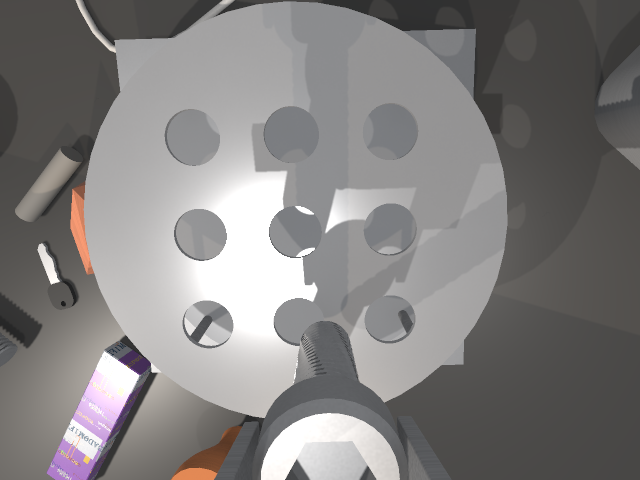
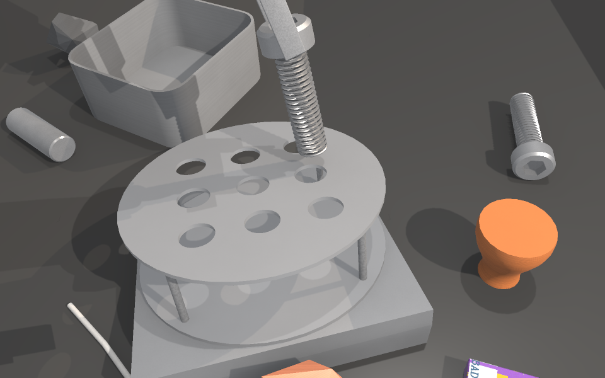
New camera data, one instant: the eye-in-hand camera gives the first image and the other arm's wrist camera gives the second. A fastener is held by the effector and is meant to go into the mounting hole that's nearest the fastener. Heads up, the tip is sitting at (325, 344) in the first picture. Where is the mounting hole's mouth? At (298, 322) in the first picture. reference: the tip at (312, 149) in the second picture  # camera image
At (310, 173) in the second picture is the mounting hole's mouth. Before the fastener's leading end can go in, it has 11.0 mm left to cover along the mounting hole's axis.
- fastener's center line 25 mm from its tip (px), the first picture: (325, 368)
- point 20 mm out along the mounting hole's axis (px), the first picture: (296, 342)
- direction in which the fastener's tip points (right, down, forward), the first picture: [0.00, -0.07, 1.00]
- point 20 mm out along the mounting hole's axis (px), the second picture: (307, 146)
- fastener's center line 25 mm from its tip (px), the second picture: (304, 115)
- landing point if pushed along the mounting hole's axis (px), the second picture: (314, 163)
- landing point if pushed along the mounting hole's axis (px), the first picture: (324, 333)

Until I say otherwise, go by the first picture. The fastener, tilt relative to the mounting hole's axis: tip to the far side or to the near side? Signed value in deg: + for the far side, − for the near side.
7

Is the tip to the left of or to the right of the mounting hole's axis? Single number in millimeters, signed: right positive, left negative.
11

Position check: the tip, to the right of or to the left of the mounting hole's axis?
right

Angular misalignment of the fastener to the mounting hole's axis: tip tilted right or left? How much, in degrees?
0°

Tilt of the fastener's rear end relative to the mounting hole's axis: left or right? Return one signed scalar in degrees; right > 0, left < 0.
0

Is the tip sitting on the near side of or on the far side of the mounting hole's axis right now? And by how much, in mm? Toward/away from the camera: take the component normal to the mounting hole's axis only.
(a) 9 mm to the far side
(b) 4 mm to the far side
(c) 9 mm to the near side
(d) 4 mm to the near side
b

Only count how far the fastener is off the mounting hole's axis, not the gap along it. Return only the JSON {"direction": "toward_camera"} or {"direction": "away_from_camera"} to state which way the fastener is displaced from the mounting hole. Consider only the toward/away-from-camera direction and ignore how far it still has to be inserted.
{"direction": "away_from_camera"}
